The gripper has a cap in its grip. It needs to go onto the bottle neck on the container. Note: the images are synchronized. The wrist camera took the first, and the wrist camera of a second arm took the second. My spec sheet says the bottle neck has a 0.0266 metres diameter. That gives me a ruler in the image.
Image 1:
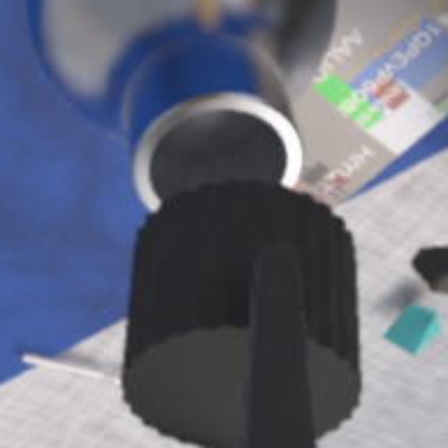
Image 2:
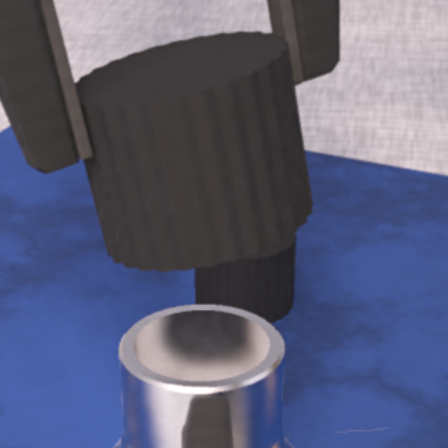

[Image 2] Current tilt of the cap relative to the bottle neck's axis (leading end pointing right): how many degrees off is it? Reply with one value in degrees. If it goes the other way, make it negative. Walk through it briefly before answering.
Leading end at (208, 225)
20 mm back along its center line: (180, 89)
If it were straight, that would be at (208, 90)
The difference has a component of 27.6 px left
At about 7.2 px/mm, that's 27.6 / 7.2 = 3.8 mm
Its rear end leans asin(3.8 / 20) = 11° that way, so its leading end points right
So: 11

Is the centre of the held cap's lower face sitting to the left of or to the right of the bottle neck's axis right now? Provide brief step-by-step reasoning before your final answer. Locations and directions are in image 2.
Leading end at (208, 225), bottle neck at (201, 344)
Gap along the axis ≈ 20.3 mm
Pushed straight on, it lands at (209, 344)
Its miss has a component of 7.7 px right
Scale that way ≈ 6.26 px/mm
Offset = 7.7 / 6.26 = 1.2 mm
So: Right

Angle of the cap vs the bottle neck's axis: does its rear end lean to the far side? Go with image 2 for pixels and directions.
Yes
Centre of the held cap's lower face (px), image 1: (244, 256)
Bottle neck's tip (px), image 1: (218, 168)
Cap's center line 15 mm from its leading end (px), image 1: (242, 344)
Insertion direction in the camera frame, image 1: [-0.15, -0.78, 0.61]
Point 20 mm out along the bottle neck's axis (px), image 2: (200, 227)
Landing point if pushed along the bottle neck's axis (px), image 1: (223, 162)
